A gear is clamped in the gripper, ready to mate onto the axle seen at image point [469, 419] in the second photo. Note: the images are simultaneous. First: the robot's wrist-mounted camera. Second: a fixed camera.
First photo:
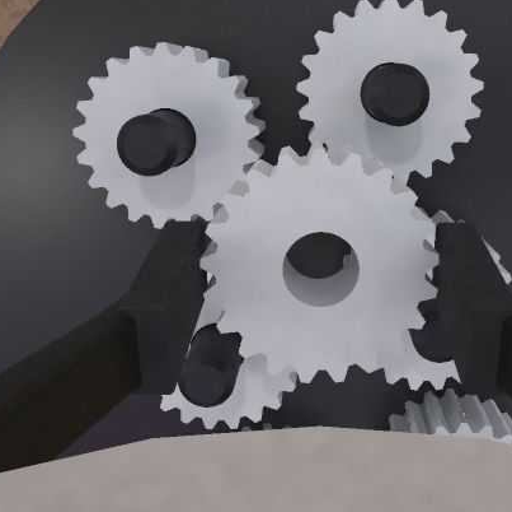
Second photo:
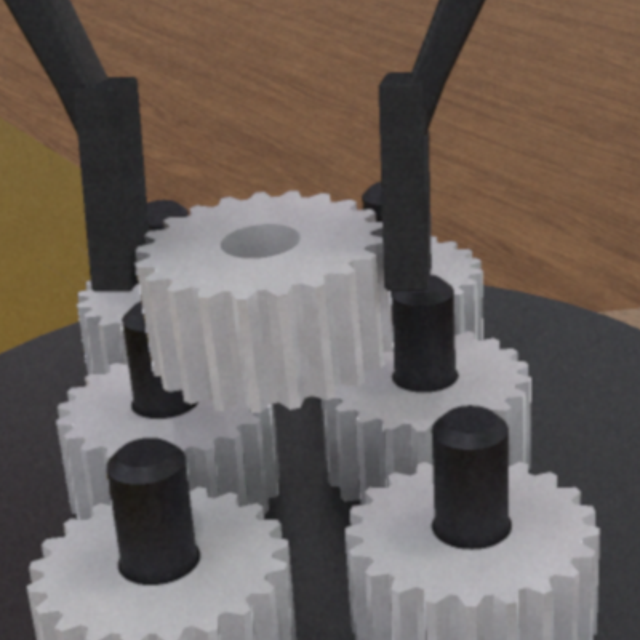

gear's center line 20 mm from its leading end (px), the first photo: x=320, y=266
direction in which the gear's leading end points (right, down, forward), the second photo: [0.07, 0.89, 0.45]
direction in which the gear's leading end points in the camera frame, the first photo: [-0.04, -0.19, 0.98]
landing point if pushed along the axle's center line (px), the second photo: x=274, y=359

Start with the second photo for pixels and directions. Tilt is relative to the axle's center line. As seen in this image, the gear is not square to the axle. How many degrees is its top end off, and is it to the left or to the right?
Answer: 2 degrees, to the left

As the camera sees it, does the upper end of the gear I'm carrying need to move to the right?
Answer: Yes
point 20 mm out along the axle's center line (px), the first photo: x=120, y=156

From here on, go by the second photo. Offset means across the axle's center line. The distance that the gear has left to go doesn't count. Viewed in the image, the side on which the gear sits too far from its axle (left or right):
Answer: Left
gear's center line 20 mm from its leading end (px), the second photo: x=262, y=253
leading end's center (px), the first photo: x=318, y=246

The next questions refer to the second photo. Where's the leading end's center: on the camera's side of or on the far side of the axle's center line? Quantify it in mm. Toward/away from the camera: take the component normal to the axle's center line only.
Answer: far side, 25.8 mm
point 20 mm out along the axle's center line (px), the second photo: x=468, y=317
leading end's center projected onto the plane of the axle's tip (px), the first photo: x=318, y=243

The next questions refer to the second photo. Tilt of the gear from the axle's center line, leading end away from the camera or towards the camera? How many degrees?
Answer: away, 1 degree
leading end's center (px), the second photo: x=273, y=347
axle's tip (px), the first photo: x=145, y=146
